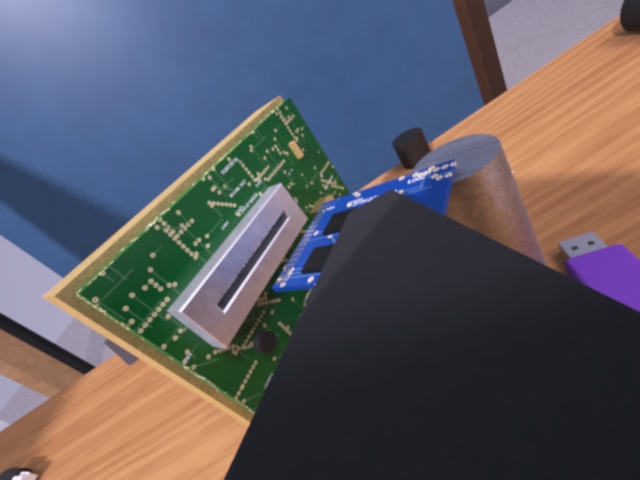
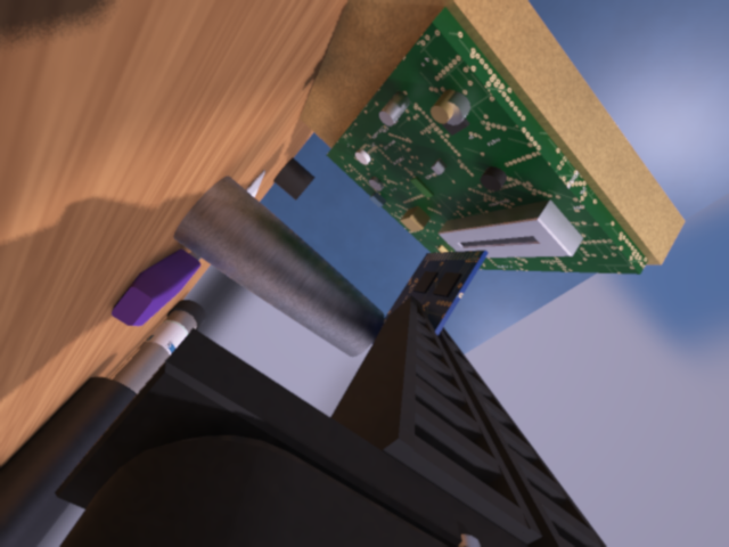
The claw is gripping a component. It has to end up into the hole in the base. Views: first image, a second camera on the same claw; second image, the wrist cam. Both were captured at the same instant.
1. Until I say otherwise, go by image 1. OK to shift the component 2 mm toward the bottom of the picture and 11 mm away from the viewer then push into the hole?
Not yet. That move goes the wrong way. Move the component 2 mm toward the bottom of the picture and 11 mm toward the viewer. Then push it straight in.
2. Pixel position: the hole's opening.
[257, 255]
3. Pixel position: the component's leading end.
[302, 242]
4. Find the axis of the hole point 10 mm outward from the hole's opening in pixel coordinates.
[280, 251]
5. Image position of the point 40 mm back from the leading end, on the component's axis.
[427, 213]
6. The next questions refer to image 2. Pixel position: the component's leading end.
[453, 252]
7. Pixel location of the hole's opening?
[492, 243]
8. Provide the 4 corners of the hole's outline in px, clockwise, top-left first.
[458, 243], [532, 237], [538, 242], [462, 247]
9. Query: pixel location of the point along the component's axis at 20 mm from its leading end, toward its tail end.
[425, 297]
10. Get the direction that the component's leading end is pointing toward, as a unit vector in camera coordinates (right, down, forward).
[0.55, -0.81, 0.18]
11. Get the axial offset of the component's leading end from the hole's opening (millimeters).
8 mm
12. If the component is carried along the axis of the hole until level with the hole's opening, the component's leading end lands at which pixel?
[466, 234]
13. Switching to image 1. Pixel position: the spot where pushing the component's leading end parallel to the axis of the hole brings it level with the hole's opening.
[283, 245]
